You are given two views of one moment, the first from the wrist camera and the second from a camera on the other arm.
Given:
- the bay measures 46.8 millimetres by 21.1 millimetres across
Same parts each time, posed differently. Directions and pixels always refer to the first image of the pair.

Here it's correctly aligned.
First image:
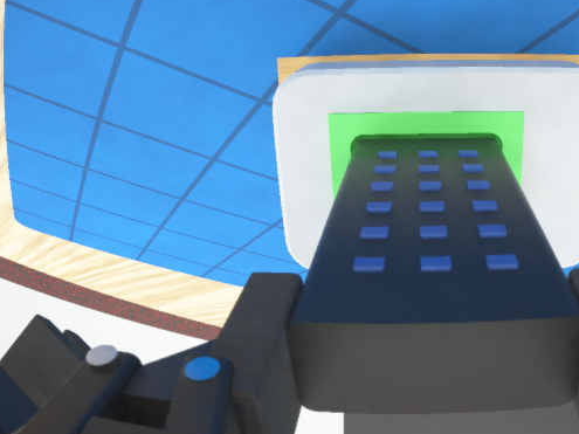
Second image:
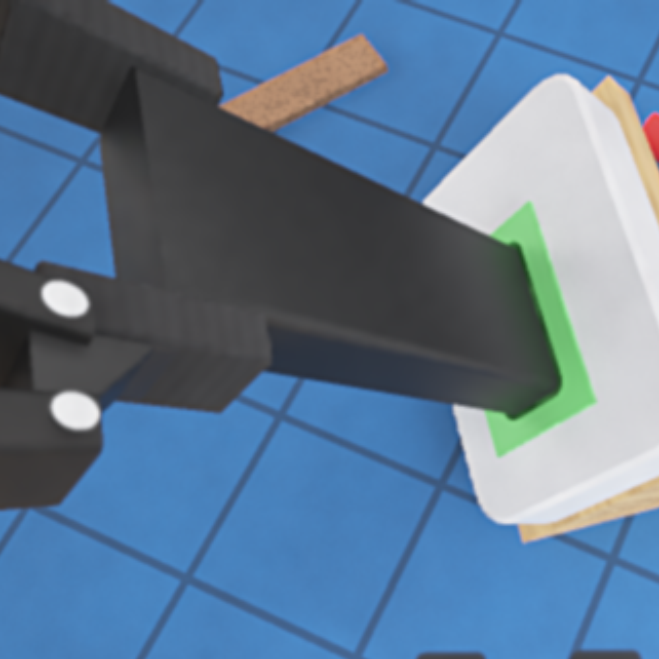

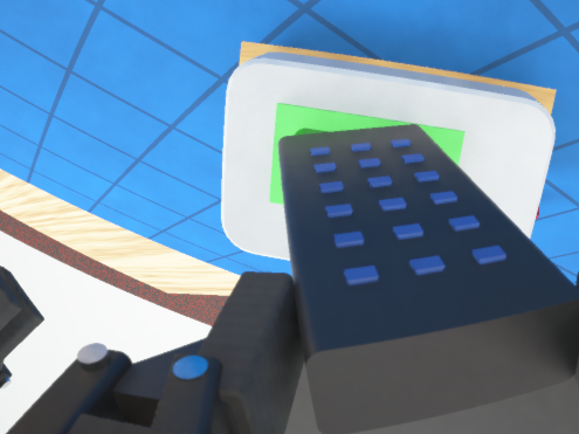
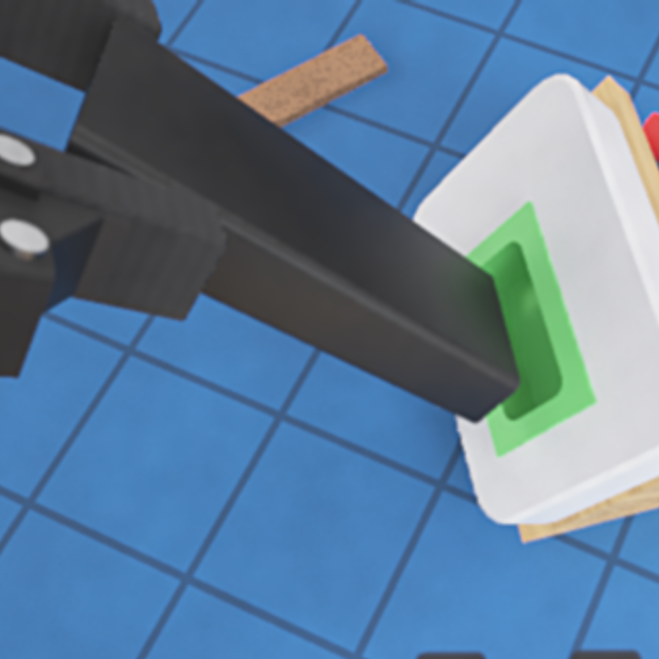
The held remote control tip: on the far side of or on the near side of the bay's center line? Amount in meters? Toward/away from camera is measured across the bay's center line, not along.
near side, 0.005 m
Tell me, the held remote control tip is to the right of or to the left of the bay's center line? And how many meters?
left, 0.004 m
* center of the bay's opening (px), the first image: (363, 168)
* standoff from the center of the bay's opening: 0.007 m

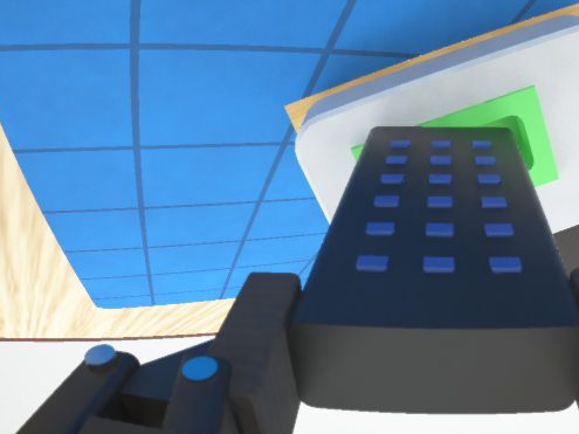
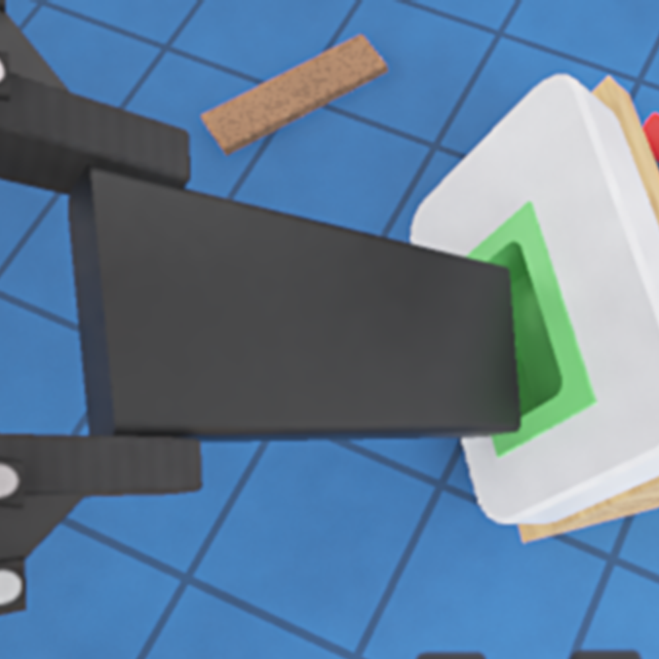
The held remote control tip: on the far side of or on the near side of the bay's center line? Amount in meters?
near side, 0.006 m
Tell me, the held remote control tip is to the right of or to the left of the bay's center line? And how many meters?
left, 0.005 m
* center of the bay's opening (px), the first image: (459, 165)
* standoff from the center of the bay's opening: 0.003 m
